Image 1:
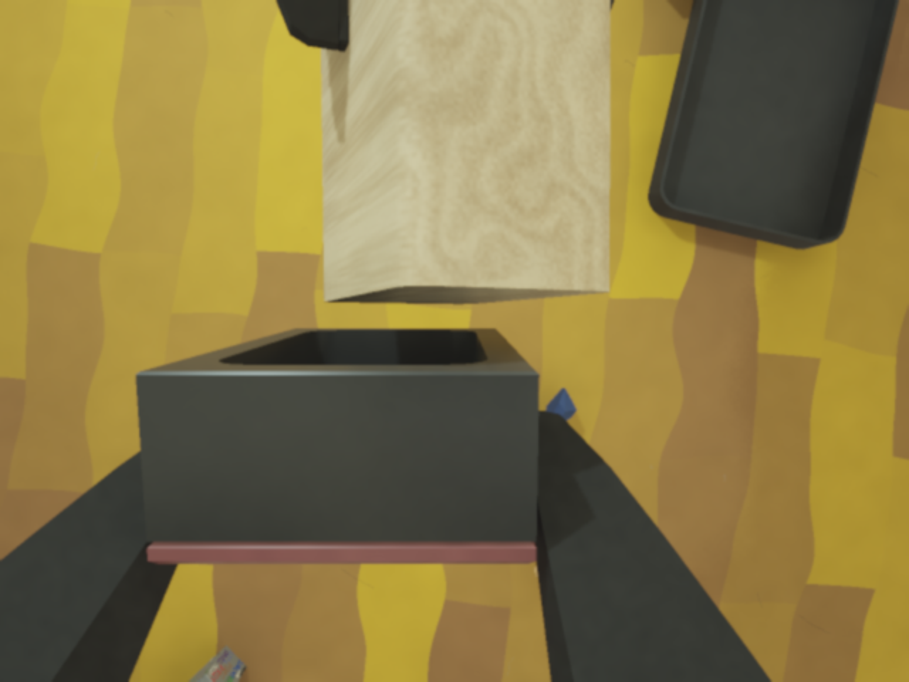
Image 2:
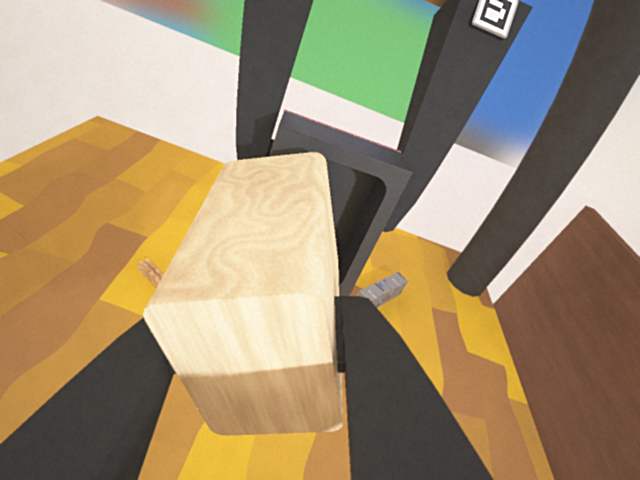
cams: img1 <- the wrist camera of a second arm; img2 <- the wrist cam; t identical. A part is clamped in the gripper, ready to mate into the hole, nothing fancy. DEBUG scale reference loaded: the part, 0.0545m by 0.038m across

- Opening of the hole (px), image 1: [376, 342]
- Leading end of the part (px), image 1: [447, 297]
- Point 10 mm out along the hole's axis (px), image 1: [375, 293]
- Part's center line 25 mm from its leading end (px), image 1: [446, 169]
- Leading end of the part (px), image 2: [285, 220]
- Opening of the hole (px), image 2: [317, 226]
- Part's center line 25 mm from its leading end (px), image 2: [278, 260]
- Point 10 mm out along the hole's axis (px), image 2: [316, 239]
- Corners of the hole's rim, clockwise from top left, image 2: [289, 146], [392, 181], [338, 290], [251, 266]
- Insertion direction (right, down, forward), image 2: [0.00, -0.53, 0.85]
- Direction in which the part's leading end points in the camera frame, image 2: [0.02, -0.59, 0.81]
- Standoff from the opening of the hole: 9.3 mm
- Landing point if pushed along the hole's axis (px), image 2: [286, 210]
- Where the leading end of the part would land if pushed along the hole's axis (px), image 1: [447, 344]
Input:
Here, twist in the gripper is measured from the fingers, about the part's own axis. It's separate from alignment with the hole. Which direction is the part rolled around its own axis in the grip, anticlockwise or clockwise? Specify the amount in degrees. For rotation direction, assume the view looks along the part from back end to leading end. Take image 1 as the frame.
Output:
6° anticlockwise
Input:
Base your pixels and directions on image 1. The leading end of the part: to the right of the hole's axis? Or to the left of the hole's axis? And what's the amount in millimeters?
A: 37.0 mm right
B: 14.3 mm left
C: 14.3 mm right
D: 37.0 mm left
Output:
C
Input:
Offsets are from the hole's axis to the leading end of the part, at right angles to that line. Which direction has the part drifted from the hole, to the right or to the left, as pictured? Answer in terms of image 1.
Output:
It has drifted to the right.
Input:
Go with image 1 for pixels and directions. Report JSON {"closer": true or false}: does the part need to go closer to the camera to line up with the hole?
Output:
{"closer": false}
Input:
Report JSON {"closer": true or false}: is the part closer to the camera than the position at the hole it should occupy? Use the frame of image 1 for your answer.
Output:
{"closer": true}
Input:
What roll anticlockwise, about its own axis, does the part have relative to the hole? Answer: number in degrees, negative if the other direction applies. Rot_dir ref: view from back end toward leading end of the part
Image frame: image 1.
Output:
26
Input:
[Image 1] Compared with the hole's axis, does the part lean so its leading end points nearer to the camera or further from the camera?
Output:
Nearer
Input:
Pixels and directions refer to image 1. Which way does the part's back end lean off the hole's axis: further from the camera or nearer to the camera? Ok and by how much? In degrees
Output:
5° further
